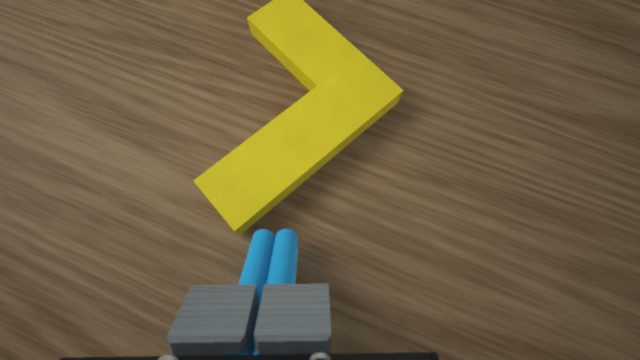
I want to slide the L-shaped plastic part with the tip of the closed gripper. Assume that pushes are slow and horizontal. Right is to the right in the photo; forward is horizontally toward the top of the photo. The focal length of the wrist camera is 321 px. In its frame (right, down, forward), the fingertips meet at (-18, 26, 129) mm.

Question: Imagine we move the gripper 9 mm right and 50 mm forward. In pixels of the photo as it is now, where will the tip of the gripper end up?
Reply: (300, 130)

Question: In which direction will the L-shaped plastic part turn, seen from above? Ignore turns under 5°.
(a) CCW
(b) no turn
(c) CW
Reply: c

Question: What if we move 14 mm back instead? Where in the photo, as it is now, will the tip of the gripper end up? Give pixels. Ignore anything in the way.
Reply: (274, 281)

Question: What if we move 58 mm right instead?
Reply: (419, 244)

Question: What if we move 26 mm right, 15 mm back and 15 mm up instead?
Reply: (344, 284)

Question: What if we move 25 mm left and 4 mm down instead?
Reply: (216, 245)

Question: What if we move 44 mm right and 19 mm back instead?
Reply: (387, 293)
